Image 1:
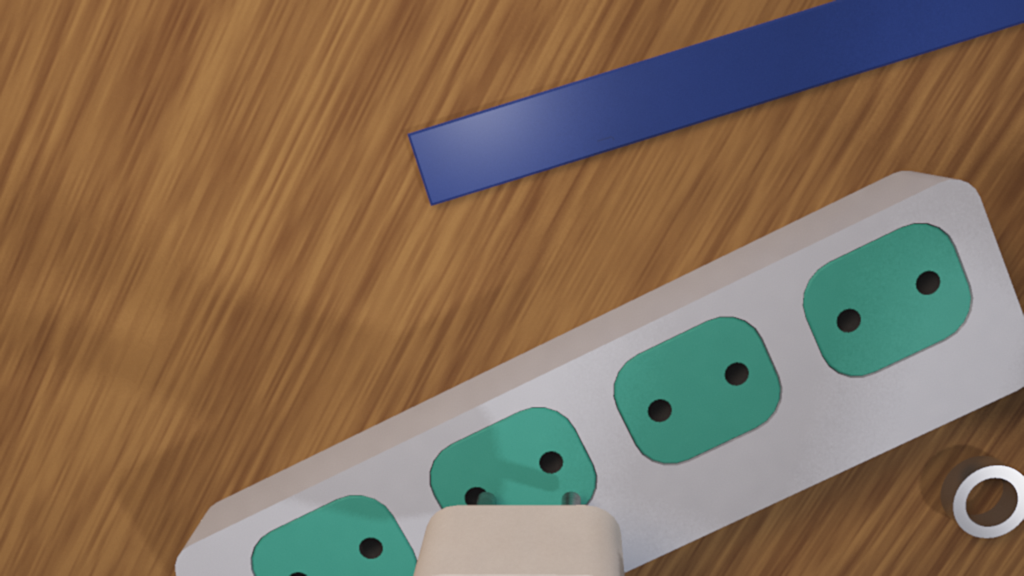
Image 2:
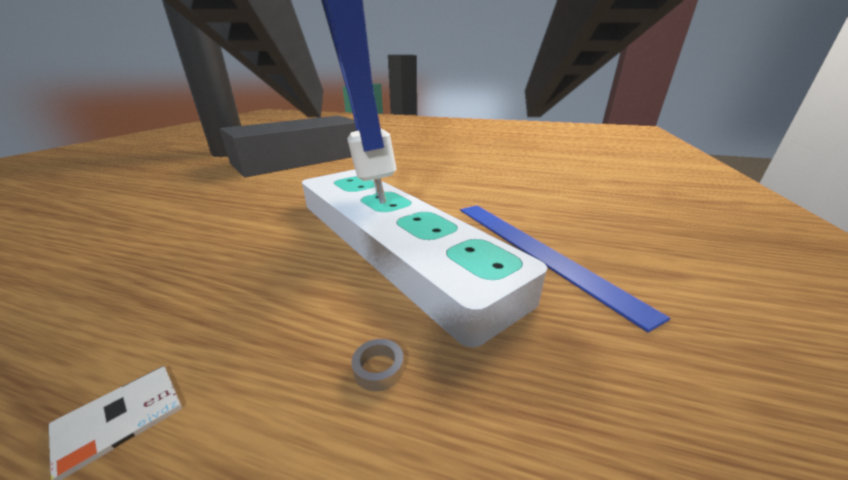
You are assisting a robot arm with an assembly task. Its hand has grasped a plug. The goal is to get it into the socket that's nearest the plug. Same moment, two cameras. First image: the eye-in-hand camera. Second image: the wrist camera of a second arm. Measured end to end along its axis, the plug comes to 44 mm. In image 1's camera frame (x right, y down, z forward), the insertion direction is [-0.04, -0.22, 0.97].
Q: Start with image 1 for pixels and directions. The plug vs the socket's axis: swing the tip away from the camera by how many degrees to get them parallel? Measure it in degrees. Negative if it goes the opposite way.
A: 7.0

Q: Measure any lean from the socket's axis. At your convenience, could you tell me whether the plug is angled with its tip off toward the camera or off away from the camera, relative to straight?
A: Toward

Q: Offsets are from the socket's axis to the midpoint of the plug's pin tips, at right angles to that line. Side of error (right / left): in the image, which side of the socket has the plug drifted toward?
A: Right

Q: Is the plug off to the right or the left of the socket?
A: It's off to the right.

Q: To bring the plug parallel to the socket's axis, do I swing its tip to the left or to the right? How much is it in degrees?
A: 6.9 degrees left

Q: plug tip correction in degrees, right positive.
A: -6.9

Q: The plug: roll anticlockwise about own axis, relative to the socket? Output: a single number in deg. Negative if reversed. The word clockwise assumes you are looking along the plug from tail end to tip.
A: -23.6

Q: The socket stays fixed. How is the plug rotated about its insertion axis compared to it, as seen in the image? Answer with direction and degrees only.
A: clockwise 23.6 degrees

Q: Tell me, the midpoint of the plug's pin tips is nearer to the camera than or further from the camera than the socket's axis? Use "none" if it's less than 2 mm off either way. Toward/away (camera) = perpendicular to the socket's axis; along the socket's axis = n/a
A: further
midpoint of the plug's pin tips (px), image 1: [529, 498]
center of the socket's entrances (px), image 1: [513, 480]
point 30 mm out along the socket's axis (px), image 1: [520, 547]
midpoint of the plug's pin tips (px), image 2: [381, 199]
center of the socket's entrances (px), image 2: [385, 201]
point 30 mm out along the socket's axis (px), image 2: [383, 158]
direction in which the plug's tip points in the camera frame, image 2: [0.15, 0.90, 0.41]
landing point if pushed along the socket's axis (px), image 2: [381, 203]
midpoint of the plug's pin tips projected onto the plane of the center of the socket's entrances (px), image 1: [528, 492]

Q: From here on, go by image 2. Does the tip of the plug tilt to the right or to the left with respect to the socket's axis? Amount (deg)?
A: 8.0 degrees right

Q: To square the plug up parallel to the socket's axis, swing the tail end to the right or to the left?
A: right

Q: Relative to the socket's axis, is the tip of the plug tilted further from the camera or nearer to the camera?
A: nearer

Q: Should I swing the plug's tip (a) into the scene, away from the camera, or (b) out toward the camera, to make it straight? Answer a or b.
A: a
